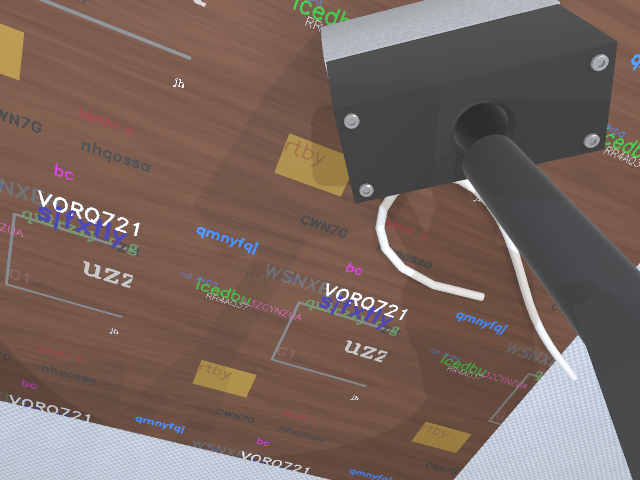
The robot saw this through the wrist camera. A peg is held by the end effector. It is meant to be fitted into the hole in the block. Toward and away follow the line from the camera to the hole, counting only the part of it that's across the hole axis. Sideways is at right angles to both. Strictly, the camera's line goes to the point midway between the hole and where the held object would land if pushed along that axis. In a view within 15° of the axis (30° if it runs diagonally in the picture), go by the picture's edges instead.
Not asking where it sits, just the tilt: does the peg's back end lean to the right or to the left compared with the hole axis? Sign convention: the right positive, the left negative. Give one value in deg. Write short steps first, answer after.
Tip at (488, 158)
50 mm back along its center line: (555, 239)
If it were straight, that would be at (542, 248)
The difference has a component of 16.1 px to the right
At about 3.93 px/mm, that's 16.1 / 3.93 = 4.1 mm
Its back end leans asin(4.1 / 50) = 5° that way, so its tip points to the left
=> +5

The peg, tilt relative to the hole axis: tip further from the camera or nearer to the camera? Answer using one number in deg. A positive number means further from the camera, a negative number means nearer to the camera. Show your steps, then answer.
Tip at (488, 158)
50 mm back along its center line: (555, 239)
If it were straight, that would be at (542, 248)
The difference has a component of 1.1 px nearer to the camera
At about 2.62 px/mm, that's 1.1 / 2.62 = 0.4 mm
Its back end leans asin(0.4 / 50) = 0° that way
=> 0

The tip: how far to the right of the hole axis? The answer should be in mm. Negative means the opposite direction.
-3.3

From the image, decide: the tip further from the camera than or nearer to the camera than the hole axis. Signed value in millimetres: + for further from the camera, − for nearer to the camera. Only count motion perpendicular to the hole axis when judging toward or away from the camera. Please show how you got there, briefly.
Tip at (488, 158), hole at (482, 130)
Gap along the axis ≈ 11.7 mm
Pushed straight in, it lands at (478, 142)
Its miss has a component of 8.2 px further from the camera
Scale that way ≈ 2.3 px/mm
Offset = 8.2 / 2.3 = 3.6 mm
=> +3.6
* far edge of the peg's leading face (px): (498, 174)
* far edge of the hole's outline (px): (494, 149)
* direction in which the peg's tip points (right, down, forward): [-0.10, -0.57, 0.82]
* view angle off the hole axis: 32 degrees
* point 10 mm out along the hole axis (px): (490, 143)
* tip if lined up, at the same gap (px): (492, 146)
